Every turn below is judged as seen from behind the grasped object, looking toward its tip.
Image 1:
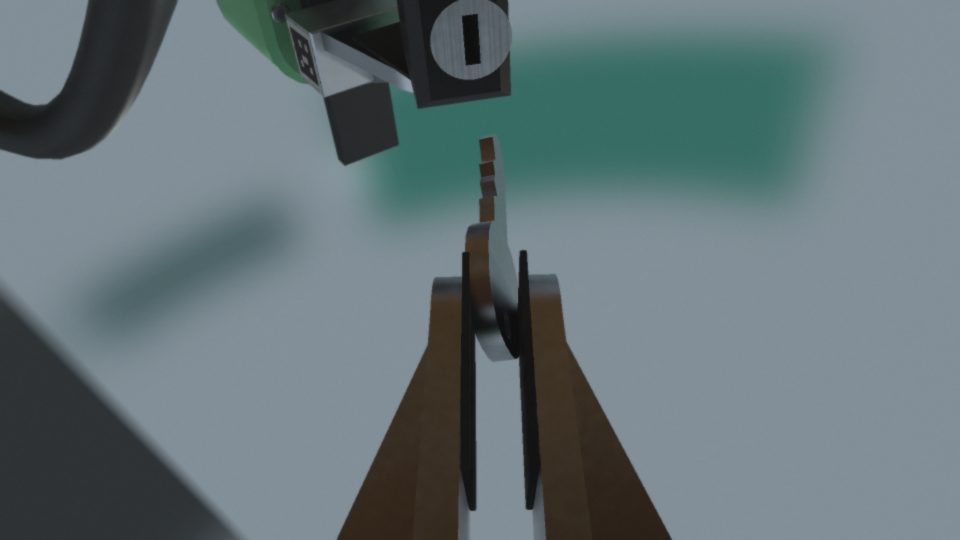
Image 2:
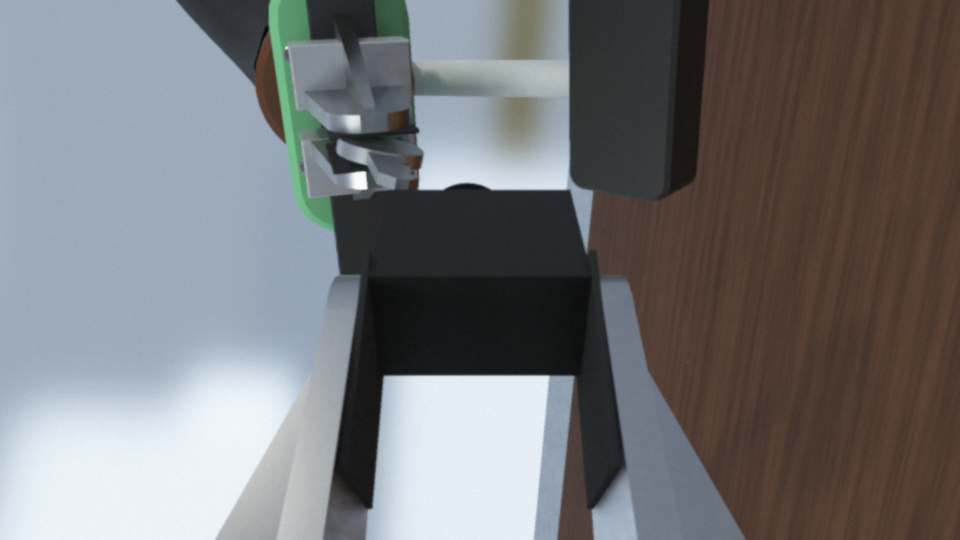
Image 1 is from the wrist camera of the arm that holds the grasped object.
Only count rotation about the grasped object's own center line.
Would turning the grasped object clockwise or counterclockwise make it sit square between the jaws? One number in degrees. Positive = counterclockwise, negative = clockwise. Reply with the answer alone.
-14

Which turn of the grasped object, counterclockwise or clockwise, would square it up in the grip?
clockwise
